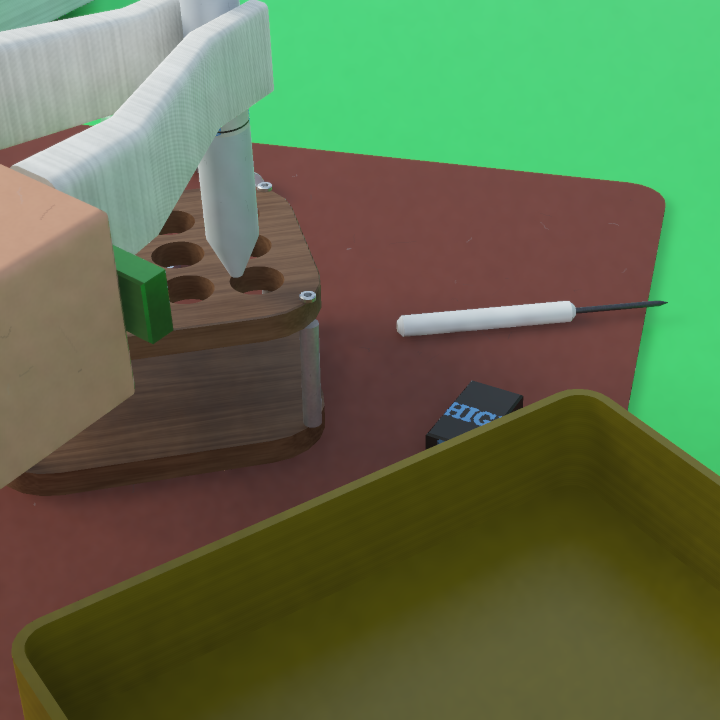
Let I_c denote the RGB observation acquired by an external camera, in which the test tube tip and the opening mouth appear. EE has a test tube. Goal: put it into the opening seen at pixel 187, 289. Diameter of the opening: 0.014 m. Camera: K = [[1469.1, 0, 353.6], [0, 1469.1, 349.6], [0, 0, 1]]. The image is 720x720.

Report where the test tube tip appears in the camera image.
(236, 273)

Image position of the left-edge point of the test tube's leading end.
(229, 274)

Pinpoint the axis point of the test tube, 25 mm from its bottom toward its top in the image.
(228, 188)

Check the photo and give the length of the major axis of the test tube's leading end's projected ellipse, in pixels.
13

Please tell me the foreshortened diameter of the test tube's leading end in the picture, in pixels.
7

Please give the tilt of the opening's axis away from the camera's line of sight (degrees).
58.7

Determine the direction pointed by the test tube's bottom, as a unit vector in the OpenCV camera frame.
[0.03, 0.79, 0.61]

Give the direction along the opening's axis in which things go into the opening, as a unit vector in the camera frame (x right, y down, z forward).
[0.01, 0.83, 0.56]

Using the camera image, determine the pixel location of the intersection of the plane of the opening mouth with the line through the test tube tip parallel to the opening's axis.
(237, 290)

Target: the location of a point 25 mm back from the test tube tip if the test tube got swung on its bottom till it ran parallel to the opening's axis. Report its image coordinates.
(230, 185)

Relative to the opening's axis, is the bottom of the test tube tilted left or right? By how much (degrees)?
1.5 degrees right

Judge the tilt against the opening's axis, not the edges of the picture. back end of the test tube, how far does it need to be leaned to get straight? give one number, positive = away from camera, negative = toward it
+3.7°

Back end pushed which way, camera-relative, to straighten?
Away from the camera.

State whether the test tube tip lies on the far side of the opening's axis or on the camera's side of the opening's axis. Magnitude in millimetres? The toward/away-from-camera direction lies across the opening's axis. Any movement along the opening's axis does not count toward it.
2.4 mm to the camera's side
